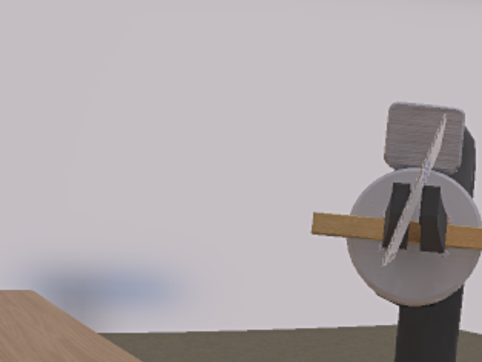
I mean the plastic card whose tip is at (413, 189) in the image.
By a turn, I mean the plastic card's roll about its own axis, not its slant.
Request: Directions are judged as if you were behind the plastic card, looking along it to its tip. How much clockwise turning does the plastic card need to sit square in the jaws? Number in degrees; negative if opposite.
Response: 17
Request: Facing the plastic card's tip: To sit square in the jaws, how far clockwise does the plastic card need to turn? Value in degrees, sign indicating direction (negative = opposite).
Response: -17
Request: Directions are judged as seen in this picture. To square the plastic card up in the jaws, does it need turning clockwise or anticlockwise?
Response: anticlockwise
